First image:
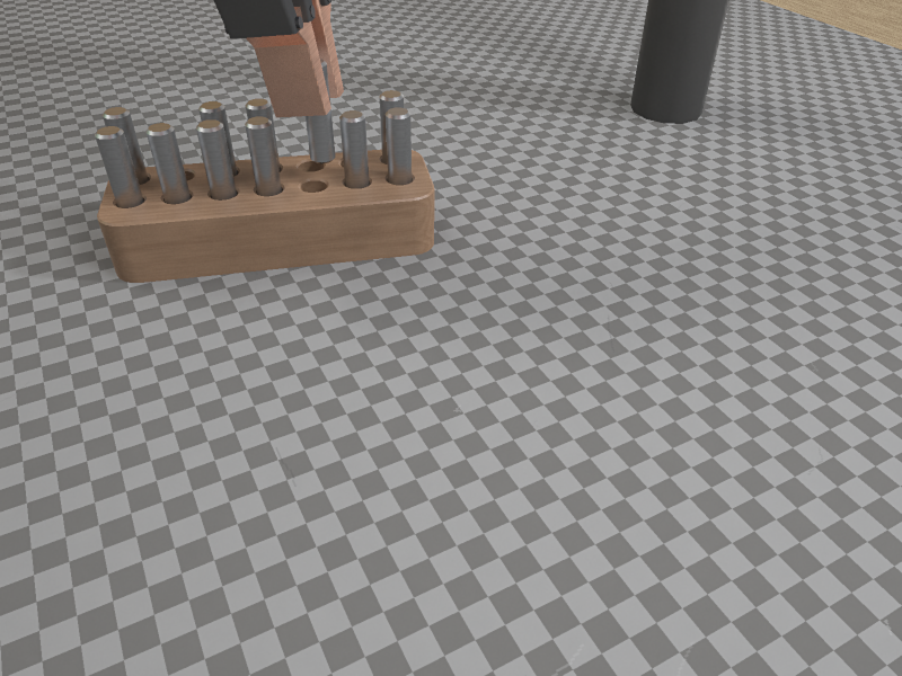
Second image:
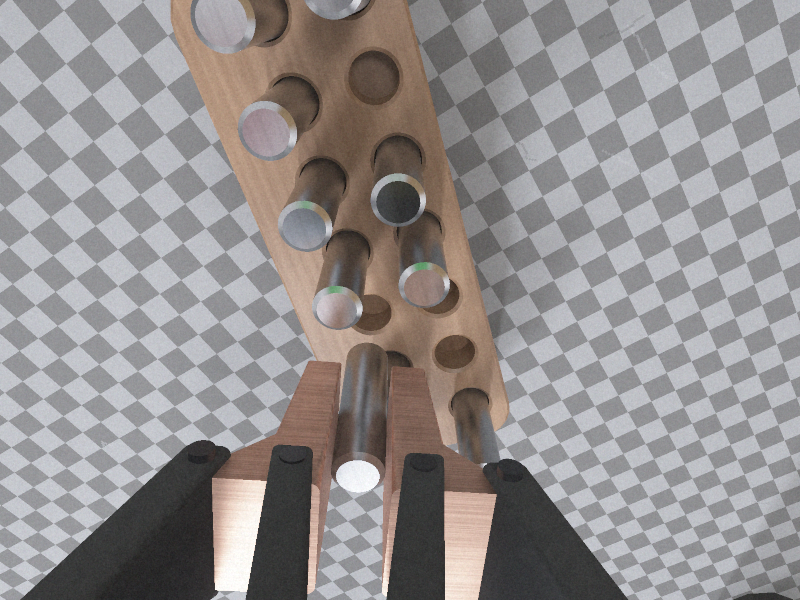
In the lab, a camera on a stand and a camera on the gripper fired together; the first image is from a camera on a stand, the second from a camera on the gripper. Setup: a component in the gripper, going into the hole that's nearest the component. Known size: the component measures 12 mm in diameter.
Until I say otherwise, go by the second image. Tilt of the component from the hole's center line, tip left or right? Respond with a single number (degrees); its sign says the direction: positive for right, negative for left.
0
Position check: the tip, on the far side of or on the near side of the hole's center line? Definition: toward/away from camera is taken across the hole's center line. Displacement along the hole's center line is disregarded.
far side
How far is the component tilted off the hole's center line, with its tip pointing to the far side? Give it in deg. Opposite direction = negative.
0
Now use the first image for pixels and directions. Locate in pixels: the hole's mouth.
(313, 185)
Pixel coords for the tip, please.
(323, 159)
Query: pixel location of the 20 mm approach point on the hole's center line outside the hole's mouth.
(309, 147)
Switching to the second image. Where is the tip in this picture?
(367, 357)
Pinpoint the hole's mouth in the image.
(370, 314)
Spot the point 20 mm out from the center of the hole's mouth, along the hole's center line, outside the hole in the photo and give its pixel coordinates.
(367, 350)
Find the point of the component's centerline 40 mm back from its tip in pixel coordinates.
(359, 456)
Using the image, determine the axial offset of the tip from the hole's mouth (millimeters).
14.4 mm
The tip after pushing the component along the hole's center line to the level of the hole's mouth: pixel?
(369, 331)
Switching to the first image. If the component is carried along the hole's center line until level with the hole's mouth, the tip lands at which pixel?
(325, 186)
